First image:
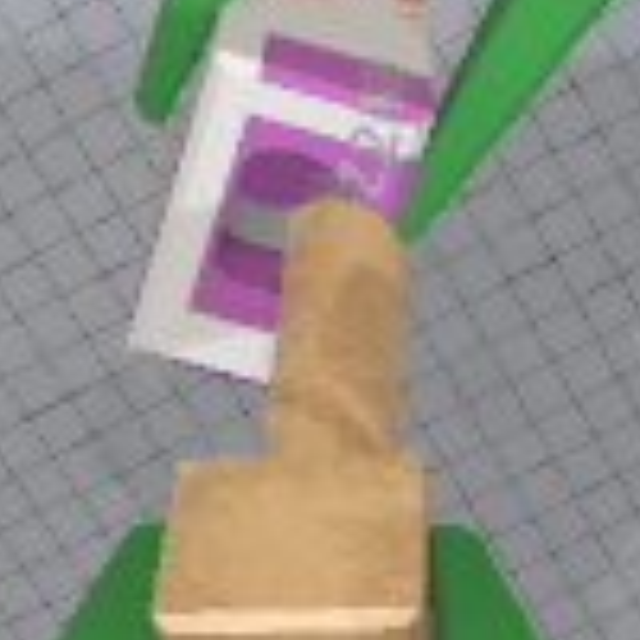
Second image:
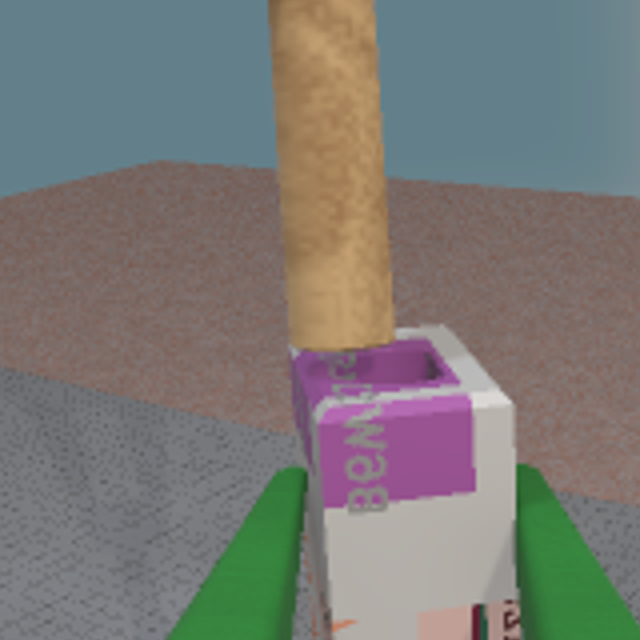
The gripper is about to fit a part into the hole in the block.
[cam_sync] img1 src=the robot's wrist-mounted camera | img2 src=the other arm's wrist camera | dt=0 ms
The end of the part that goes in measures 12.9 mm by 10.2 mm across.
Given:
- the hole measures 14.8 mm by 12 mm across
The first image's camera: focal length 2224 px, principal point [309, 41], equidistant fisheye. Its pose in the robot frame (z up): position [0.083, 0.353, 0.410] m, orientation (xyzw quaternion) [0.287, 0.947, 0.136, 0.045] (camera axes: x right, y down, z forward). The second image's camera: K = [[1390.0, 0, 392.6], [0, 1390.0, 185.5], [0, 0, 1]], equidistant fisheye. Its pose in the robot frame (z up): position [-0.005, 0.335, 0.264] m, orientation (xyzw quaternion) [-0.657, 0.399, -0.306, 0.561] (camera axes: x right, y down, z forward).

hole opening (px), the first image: [275, 223]
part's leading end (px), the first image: [334, 258]
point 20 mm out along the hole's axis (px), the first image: [269, 312]
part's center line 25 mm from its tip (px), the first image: [322, 403]
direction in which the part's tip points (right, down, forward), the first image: [0.05, -0.40, 0.92]
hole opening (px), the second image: [397, 365]
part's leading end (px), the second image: [345, 342]
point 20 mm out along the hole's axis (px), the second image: [388, 197]
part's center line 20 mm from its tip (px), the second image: [334, 171]
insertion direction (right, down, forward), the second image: [0.05, 0.99, 0.16]
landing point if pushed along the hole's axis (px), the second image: [347, 369]
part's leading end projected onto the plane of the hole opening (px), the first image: [334, 244]

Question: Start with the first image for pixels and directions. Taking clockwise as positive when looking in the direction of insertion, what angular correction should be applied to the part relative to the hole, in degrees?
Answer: 21°

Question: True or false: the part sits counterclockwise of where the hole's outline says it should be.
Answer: True.

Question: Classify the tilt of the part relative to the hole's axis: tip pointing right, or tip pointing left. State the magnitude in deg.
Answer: 2 degrees right

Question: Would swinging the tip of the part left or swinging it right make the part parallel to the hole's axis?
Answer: left

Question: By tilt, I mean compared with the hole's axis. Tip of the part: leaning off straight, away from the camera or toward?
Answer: Toward

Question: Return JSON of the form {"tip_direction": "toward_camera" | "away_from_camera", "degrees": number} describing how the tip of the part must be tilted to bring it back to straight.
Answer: {"tip_direction": "away_from_camera", "degrees": 6}

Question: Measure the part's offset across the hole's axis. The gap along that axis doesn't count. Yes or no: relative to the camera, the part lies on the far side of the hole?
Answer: Yes

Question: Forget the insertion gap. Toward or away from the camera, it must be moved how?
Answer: Toward the camera

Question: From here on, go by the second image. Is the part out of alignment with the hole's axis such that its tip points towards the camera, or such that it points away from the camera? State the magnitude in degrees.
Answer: 6 degrees towards

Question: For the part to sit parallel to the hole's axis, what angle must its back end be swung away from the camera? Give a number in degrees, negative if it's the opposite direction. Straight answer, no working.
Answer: -6
